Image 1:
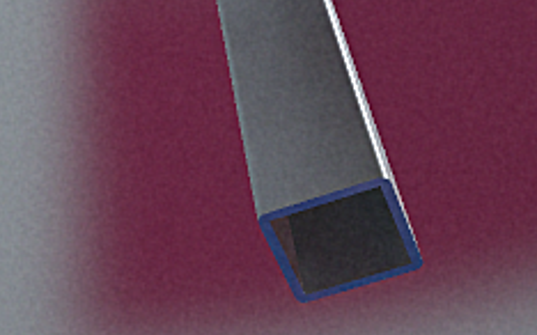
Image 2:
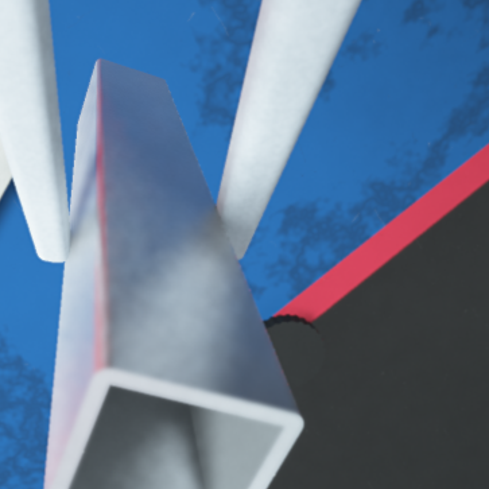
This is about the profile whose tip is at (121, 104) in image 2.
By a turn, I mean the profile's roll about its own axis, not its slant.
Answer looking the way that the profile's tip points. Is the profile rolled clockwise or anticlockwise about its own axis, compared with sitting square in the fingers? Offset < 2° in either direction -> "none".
clockwise
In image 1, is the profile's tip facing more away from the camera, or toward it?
toward
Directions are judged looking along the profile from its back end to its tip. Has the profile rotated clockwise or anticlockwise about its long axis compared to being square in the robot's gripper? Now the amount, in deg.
18° clockwise
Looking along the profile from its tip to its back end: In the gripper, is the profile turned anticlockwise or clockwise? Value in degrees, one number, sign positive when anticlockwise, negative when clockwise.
18
